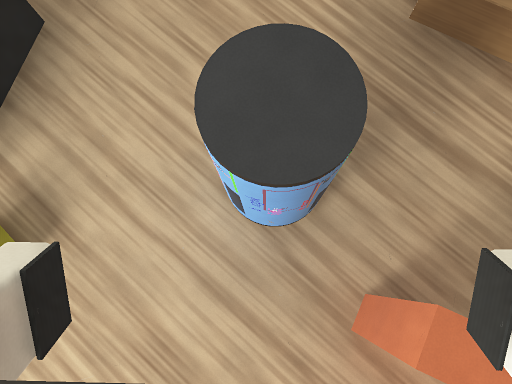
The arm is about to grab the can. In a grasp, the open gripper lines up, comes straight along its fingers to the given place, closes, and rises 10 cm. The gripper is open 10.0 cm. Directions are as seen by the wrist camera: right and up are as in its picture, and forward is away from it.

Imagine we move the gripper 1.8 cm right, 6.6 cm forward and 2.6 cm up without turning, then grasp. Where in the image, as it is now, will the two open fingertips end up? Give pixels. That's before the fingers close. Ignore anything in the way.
(185, 184) and (430, 187)

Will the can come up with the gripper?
No

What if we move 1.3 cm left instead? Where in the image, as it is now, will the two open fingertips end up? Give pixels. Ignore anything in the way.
(12, 282) and (417, 289)

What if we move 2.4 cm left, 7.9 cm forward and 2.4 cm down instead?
(94, 296) and (320, 300)

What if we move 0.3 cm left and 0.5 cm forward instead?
(64, 277) and (451, 284)
